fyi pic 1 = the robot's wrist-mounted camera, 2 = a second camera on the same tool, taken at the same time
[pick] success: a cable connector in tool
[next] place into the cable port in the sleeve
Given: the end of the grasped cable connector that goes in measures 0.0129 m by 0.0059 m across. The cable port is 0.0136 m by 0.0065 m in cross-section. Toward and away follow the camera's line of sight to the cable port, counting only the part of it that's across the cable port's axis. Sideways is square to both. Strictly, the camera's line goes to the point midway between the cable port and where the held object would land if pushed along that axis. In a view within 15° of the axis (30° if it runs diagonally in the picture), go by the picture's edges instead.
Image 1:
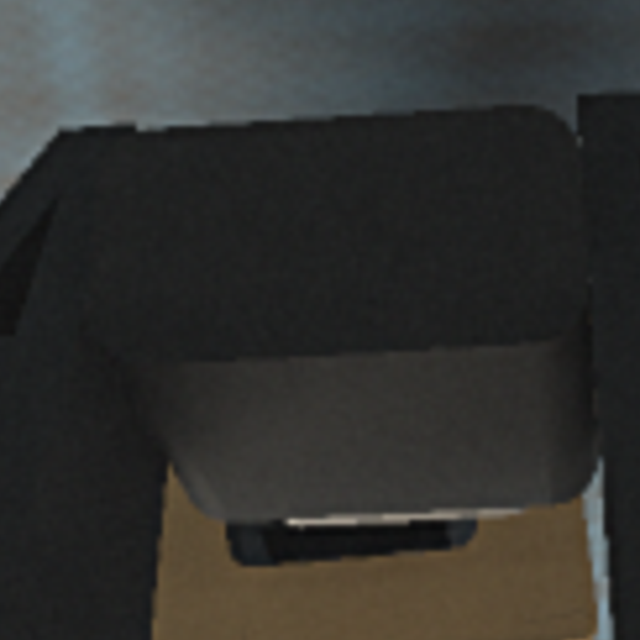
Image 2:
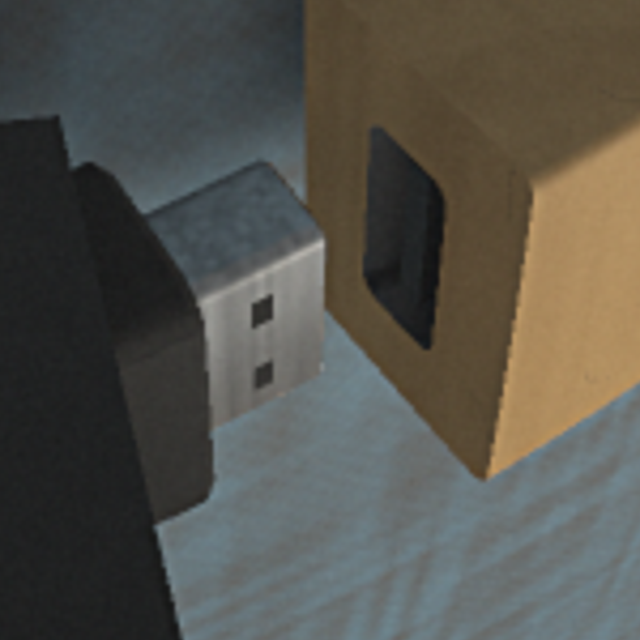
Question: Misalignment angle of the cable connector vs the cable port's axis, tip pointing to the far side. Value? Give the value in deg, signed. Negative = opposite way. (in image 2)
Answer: -3.2
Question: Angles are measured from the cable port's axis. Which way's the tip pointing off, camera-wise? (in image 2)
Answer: Toward the camera.
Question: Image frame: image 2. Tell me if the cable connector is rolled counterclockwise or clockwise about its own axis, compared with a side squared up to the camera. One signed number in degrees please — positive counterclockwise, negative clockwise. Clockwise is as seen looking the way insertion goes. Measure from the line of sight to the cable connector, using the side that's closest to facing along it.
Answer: 31.2
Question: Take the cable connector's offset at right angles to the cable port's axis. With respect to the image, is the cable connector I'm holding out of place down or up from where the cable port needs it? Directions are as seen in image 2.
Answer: up
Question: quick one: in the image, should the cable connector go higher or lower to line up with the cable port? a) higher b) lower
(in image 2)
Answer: b
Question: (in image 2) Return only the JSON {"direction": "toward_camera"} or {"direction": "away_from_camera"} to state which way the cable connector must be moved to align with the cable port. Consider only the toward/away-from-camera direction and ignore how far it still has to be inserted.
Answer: {"direction": "away_from_camera"}
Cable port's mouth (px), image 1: (349, 501)
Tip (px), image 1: (406, 468)
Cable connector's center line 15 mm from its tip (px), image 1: (371, 353)
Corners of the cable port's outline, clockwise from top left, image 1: (221, 456), (467, 433), (479, 546), (228, 569)
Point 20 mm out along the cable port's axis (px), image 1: (313, 370)
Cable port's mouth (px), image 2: (401, 241)
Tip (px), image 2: (295, 269)
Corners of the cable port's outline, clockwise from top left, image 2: (369, 115), (447, 191), (430, 359), (362, 284)
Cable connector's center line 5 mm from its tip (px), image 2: (205, 314)
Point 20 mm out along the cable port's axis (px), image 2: (59, 412)
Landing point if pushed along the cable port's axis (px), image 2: (414, 207)
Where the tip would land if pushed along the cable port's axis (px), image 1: (413, 509)
